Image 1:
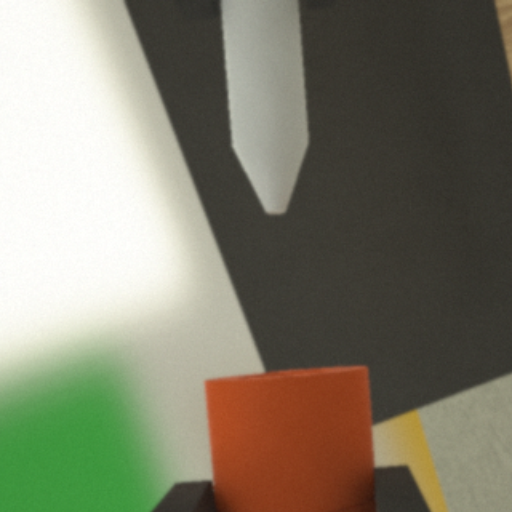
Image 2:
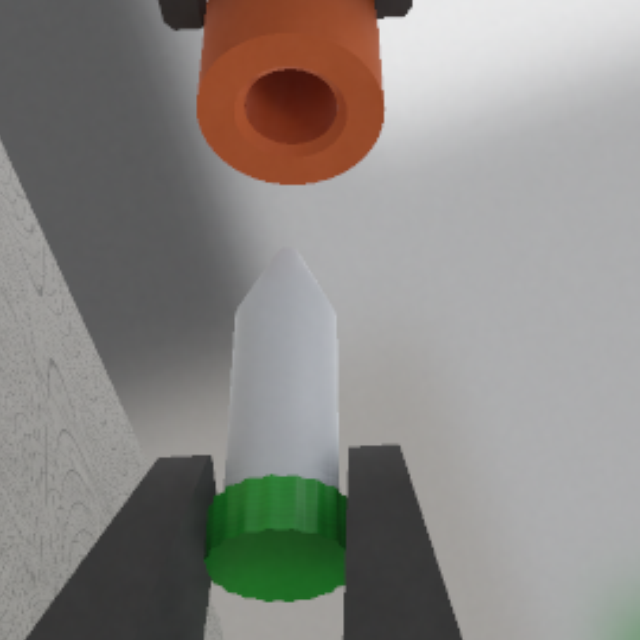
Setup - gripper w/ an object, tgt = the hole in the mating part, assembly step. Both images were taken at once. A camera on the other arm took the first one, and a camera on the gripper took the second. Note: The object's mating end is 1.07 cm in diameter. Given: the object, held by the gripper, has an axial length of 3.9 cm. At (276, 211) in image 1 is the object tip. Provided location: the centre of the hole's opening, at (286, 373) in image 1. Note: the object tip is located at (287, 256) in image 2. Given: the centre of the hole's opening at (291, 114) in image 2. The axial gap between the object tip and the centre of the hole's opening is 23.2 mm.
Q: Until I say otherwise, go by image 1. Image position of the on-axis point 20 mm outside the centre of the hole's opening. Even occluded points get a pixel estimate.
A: (274, 233)

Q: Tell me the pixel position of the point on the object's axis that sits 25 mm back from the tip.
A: (262, 33)

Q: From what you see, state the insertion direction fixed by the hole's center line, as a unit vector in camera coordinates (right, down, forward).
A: [0.08, 1.00, 0.06]

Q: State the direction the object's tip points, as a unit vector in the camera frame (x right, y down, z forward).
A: [0.07, 1.00, 0.06]

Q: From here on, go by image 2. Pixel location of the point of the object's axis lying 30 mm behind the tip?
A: (282, 484)

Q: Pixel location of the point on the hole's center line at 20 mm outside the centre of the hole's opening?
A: (289, 226)

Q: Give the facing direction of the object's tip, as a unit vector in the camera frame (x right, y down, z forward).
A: [-0.03, -0.77, 0.64]

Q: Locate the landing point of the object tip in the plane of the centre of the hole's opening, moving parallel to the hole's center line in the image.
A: (289, 123)

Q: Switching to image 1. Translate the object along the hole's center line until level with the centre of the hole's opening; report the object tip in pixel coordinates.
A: (289, 372)

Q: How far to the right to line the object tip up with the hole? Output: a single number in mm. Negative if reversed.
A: -0.5

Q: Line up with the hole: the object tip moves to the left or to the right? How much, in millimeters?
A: left, 0.5 mm

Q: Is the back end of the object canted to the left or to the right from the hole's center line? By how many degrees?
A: 0 degrees

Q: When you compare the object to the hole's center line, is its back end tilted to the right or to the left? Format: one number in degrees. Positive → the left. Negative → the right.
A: 0

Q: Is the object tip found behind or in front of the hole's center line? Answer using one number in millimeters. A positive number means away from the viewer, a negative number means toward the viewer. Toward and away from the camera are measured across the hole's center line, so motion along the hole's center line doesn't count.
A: 1.4

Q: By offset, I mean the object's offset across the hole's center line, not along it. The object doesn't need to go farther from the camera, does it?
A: No, it doesn't.
